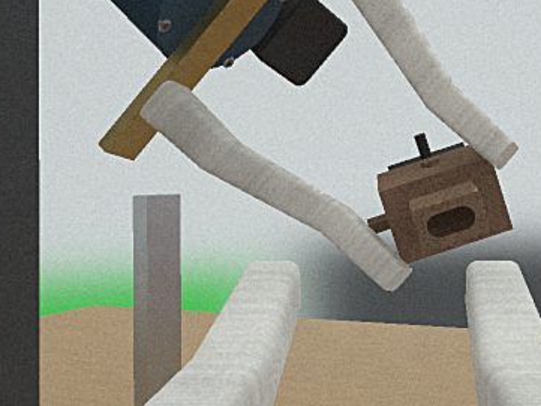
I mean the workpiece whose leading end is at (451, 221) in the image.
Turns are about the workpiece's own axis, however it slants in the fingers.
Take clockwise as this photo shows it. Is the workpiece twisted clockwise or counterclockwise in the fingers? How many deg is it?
31 deg clockwise

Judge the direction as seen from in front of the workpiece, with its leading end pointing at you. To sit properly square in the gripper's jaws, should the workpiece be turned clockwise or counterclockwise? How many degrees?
31 deg counterclockwise

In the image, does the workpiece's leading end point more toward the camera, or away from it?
Toward
